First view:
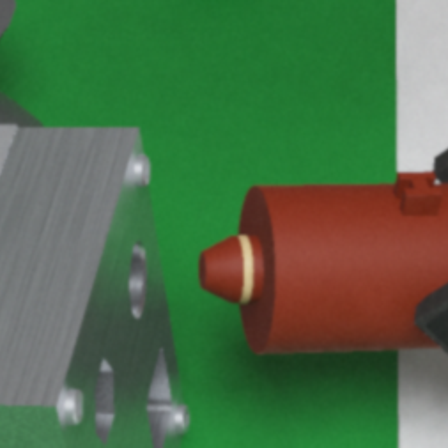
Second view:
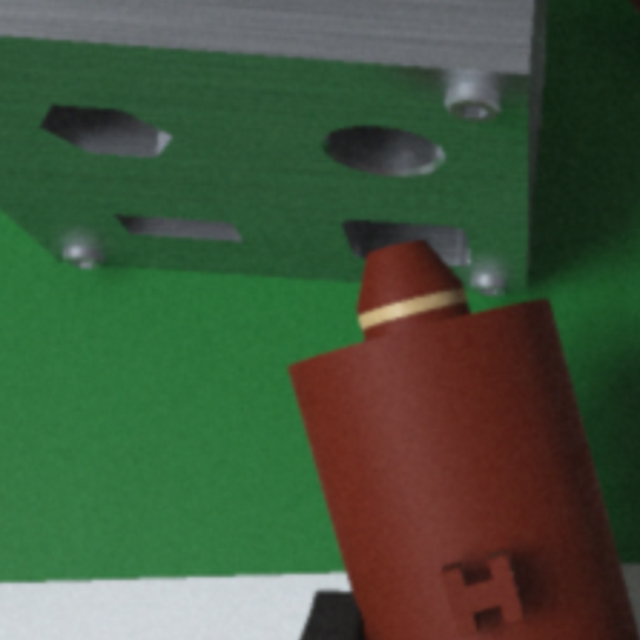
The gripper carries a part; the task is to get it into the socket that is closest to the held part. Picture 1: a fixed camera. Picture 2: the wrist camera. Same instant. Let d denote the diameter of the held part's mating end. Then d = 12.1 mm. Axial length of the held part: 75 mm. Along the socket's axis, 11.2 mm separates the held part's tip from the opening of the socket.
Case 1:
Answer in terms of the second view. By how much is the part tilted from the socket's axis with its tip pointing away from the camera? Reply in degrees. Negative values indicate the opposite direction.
-12
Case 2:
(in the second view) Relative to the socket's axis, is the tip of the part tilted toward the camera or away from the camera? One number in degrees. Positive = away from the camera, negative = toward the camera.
-12
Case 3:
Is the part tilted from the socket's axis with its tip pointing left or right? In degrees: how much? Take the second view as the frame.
Left, 21°
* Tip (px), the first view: (202,270)
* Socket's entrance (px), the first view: (138,279)
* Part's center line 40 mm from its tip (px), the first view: (417,265)
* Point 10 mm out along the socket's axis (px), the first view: (193,279)
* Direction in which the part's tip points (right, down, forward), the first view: [-0.97, -0.01, -0.25]
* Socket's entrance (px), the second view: (383,152)
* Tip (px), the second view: (396,248)
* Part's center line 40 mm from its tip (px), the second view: (491,591)
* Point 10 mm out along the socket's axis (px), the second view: (375,236)
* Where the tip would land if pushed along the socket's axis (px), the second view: (404,153)
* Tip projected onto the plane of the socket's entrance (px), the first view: (140,269)
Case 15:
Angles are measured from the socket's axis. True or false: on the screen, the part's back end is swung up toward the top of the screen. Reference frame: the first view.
True
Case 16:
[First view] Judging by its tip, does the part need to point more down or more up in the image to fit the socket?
up
